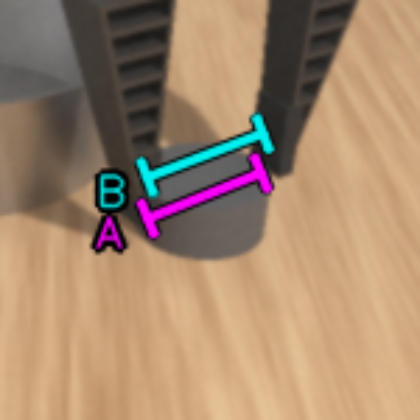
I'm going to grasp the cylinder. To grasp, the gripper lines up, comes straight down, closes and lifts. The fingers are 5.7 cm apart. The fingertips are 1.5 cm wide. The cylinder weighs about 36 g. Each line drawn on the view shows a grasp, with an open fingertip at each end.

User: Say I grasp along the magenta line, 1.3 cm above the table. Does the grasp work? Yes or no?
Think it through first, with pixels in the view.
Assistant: Open fingertips: [147, 218] and [260, 173]
Way in: clear.
The fingers overlap it by 0.9 cm from their tips.
Width at the pads: 4.8 cm
Once gripped, the pads press on it head-on.
Weight: about 36 g
Center of mass: [201, 199], 0.1 cm horizontally from the middle of where it's gripped
The pads can hold that.
Answer: Yes
